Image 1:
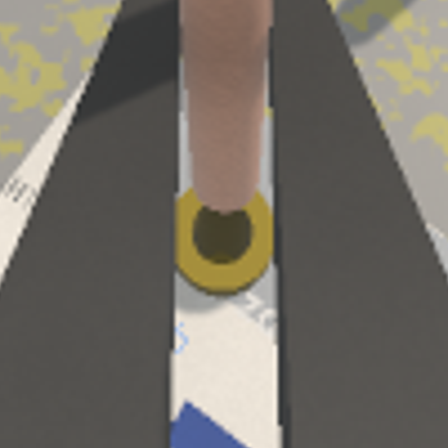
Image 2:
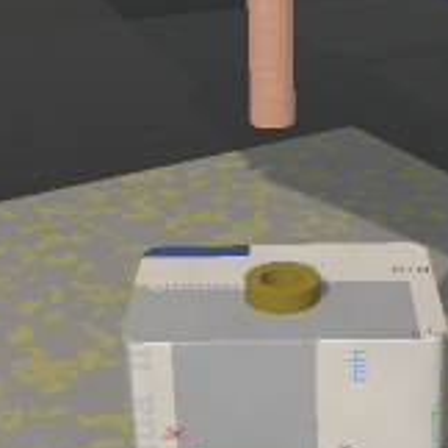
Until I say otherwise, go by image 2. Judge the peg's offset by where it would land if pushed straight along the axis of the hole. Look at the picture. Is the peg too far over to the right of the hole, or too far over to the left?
left
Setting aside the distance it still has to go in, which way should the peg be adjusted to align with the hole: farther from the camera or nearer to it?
Nearer
